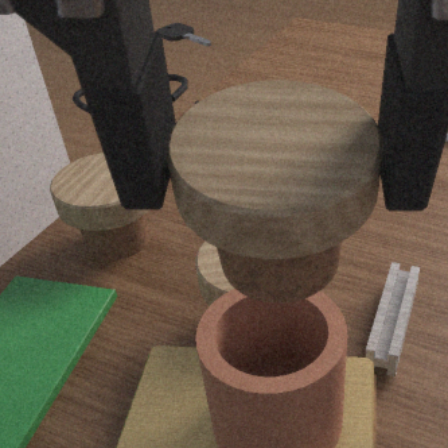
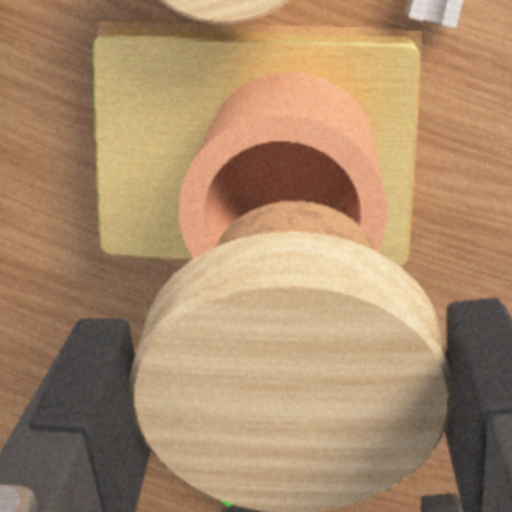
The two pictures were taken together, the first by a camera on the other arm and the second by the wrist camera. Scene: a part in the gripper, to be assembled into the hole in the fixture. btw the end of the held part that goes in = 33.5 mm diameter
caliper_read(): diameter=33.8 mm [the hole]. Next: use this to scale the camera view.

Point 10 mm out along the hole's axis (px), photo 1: x=270, y=307
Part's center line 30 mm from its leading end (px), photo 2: x=291, y=379
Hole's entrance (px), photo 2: x=282, y=215
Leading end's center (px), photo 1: x=280, y=256
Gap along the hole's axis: 29.6 mm
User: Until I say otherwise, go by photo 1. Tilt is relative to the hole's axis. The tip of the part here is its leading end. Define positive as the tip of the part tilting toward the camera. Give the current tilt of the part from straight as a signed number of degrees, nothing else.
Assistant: -7
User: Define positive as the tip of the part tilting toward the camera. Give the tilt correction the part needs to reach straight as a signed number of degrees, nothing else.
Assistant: 7
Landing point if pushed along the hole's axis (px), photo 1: x=284, y=332
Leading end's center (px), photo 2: x=294, y=276
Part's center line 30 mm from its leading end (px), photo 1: x=276, y=166
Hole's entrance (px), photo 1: x=271, y=331
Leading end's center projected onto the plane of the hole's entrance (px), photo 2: x=299, y=216
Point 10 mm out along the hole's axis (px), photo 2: x=280, y=233
